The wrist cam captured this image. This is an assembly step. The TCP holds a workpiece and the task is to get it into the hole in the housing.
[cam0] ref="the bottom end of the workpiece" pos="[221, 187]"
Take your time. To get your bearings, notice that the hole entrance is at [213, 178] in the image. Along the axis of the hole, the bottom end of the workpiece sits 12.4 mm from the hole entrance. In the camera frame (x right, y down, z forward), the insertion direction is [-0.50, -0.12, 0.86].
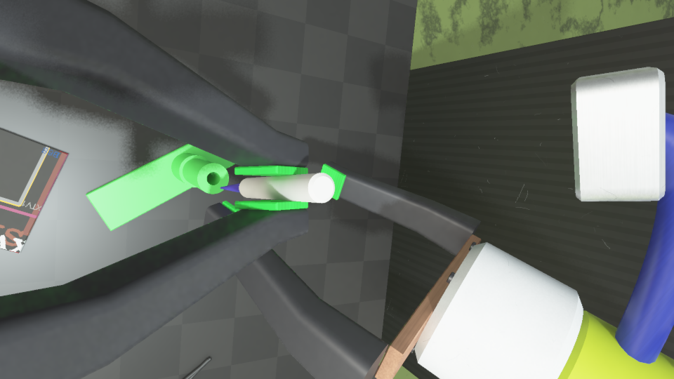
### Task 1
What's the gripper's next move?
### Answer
Tilt the workpiece's back end 6.8° down in the image, pivoting on its leading end. Move the workpiece 1.1 mm left and 3.8 mm up in the image. Then guide it straight in.
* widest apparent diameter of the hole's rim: 14 px
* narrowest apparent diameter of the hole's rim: 13 px
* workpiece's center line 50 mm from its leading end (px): [250, 187]
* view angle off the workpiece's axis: 13.8°
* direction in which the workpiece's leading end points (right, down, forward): [-0.50, 0.00, 0.87]
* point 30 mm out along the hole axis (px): [227, 184]
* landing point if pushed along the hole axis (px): [215, 185]
